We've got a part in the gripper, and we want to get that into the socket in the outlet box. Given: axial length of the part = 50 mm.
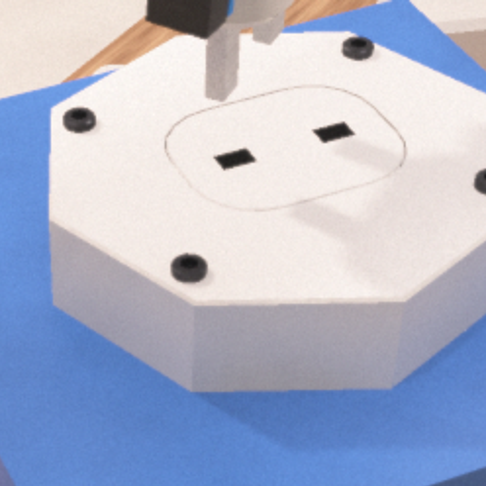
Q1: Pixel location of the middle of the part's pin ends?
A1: (244, 64)

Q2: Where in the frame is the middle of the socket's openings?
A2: (284, 145)

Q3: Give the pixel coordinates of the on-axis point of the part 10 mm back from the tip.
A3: (247, 17)

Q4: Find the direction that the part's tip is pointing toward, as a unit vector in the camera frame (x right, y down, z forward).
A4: [0.03, 0.68, 0.73]

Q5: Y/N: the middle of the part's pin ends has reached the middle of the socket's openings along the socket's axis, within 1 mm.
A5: No

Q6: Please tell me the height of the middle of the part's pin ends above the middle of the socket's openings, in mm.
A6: 17.5 mm

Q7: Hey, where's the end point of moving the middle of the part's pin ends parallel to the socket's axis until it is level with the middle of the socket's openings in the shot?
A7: (240, 142)

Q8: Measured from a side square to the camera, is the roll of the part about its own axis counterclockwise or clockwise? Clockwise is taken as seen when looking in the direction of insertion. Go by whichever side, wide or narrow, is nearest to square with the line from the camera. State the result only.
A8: Clockwise

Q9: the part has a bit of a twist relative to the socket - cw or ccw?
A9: ccw
